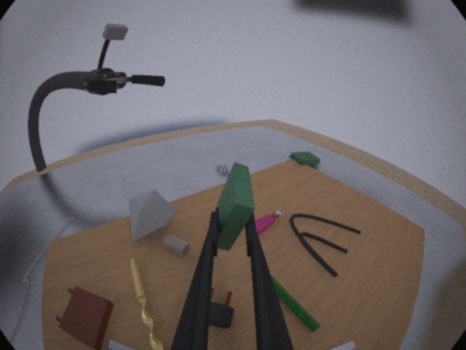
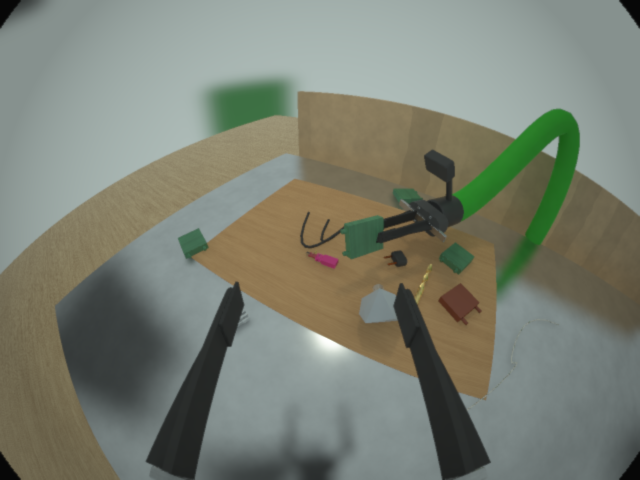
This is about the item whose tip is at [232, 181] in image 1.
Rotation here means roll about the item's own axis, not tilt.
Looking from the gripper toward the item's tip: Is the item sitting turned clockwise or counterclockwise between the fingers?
Clockwise

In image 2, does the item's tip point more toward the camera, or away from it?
Toward
